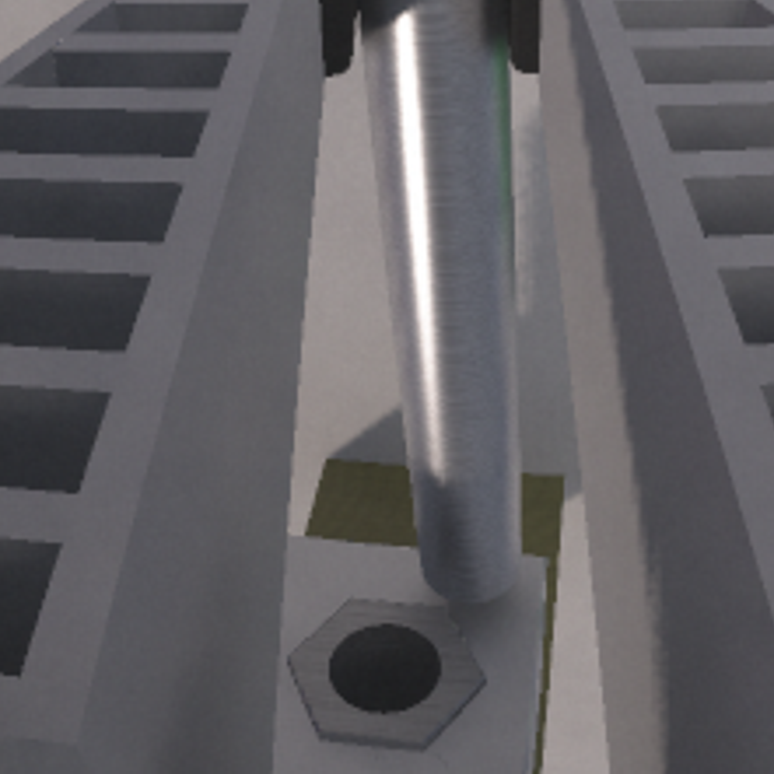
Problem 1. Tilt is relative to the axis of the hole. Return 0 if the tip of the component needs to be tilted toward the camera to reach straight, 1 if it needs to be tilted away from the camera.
0
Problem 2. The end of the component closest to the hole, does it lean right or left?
It leans right.
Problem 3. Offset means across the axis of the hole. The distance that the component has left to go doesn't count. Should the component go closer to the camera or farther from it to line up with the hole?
Closer
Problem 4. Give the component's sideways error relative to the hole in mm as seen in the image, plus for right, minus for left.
+11.5 mm
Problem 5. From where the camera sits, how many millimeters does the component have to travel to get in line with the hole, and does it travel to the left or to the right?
11.5 mm, to the left
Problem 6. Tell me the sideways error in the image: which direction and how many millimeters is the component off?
Right, 11.5 mm
